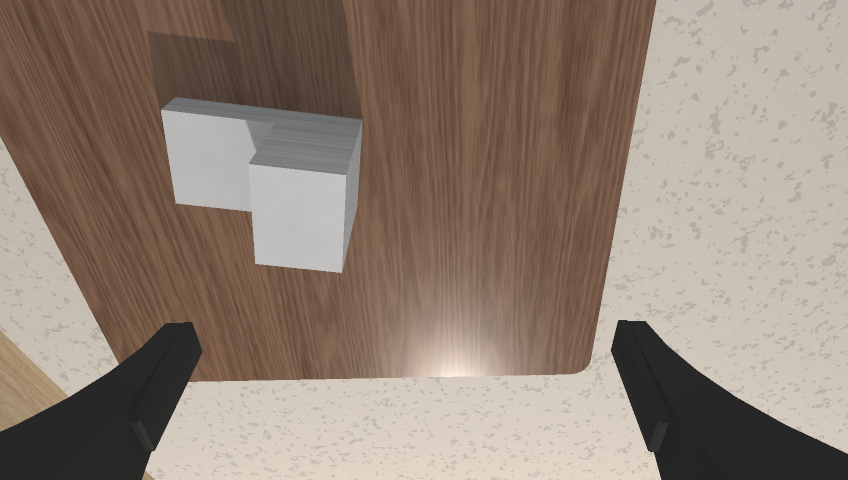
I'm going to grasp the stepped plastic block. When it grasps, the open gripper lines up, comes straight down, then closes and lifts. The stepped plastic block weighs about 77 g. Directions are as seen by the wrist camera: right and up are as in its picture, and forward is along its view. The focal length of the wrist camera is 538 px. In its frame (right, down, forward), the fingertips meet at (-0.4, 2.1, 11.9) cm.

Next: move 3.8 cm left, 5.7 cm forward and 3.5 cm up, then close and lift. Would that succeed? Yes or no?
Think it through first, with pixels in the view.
Open fingertips: (155, 200) and (435, 197)
Their height above the table: 5.2 cm
Way in: clear.
Between the pads: nothing. They close 0.4 cm short of it.
Answer: No

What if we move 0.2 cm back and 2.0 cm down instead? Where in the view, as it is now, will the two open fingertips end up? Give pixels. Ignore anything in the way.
(193, 429) and (617, 428)

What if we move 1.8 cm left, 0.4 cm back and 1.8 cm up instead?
(109, 258) and (535, 254)
